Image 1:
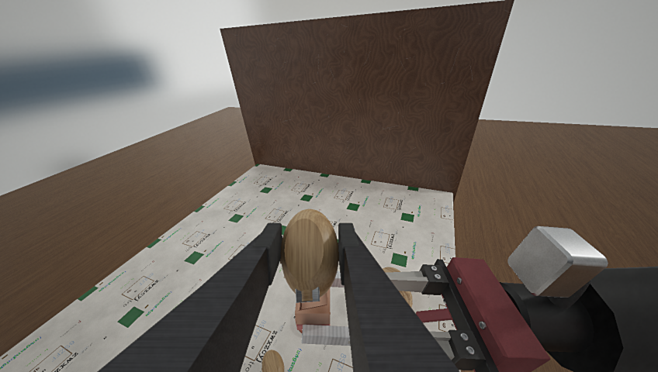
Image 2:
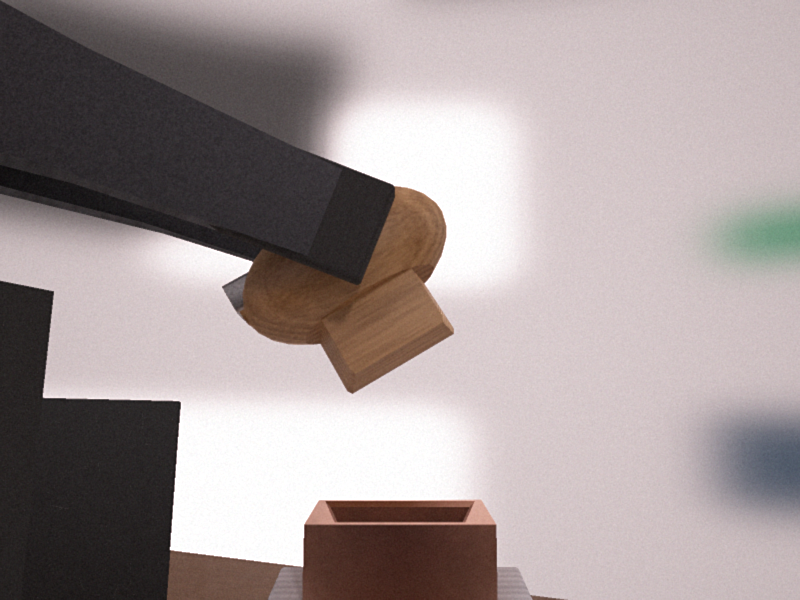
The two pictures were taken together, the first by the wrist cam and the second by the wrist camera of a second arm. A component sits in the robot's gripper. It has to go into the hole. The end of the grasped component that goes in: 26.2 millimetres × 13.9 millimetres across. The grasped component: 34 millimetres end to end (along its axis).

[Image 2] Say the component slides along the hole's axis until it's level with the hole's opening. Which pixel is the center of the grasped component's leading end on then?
(401, 517)
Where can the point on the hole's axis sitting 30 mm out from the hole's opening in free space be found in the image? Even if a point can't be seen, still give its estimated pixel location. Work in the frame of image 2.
(400, 363)
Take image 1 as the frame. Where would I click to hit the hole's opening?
(313, 287)
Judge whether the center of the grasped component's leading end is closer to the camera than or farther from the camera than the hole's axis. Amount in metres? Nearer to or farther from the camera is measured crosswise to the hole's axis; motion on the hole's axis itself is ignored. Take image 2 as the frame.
Closer, 0.0052 m
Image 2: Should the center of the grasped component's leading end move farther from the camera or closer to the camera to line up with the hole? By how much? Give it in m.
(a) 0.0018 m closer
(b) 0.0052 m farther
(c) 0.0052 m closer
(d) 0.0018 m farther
b
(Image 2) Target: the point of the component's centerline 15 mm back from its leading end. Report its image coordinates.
(365, 296)
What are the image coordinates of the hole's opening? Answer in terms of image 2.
(400, 511)
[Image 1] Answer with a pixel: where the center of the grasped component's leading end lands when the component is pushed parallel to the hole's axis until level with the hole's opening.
(321, 287)
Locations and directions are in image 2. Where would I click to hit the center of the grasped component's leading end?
(401, 355)
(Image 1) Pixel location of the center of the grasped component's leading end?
(320, 257)
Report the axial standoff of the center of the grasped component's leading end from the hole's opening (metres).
0.0315 m
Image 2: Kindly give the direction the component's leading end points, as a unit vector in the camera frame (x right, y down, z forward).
[0.51, 0.80, -0.31]
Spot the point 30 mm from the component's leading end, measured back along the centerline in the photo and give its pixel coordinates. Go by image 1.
(305, 249)
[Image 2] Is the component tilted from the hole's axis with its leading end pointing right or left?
Right
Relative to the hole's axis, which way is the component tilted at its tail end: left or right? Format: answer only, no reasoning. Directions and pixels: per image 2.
Left
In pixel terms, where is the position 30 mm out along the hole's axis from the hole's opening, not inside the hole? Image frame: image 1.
(312, 259)
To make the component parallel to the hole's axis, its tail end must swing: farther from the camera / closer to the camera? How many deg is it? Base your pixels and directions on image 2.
Closer, 15 degrees
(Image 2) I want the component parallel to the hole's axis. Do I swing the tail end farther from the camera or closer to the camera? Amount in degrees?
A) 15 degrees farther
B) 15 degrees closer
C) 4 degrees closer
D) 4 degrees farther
B
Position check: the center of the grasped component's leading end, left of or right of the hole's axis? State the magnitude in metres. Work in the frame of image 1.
Right, 0.0052 m
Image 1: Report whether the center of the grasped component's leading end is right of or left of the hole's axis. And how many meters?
Right, 0.0052 m
